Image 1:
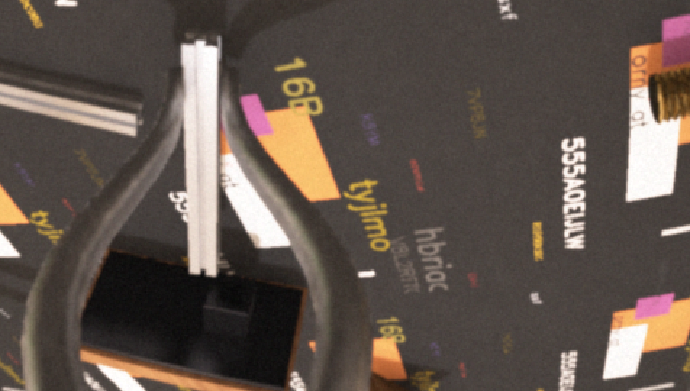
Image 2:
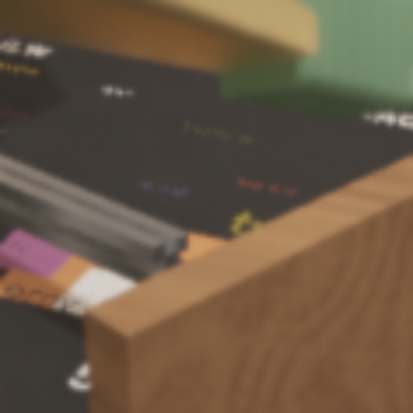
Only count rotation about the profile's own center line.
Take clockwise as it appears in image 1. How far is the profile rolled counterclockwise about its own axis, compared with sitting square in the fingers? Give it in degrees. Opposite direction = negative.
-9

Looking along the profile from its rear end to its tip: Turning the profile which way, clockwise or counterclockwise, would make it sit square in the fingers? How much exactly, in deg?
9 deg counterclockwise
